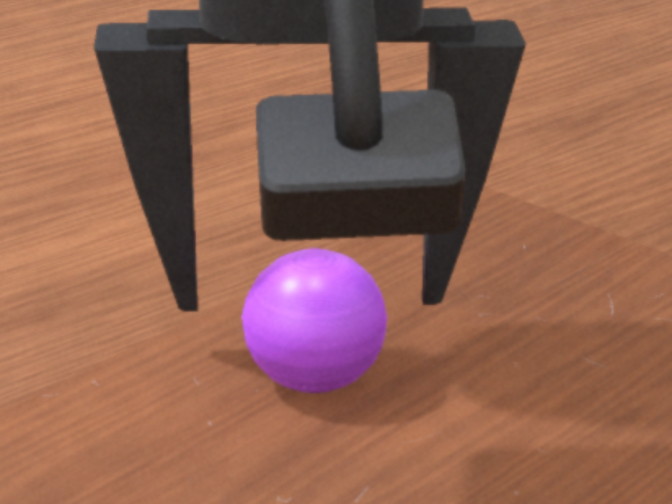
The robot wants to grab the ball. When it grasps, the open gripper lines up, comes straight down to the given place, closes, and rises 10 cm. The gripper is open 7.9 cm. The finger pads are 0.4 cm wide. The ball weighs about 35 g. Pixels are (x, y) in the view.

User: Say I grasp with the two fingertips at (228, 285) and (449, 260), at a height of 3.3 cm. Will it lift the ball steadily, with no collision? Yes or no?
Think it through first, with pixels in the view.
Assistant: Way in: clear.
The fingers overlap it by 1.1 cm from their tips.
They meet a corner or a slope.
That's too steep for friction to hold.
Answer: No
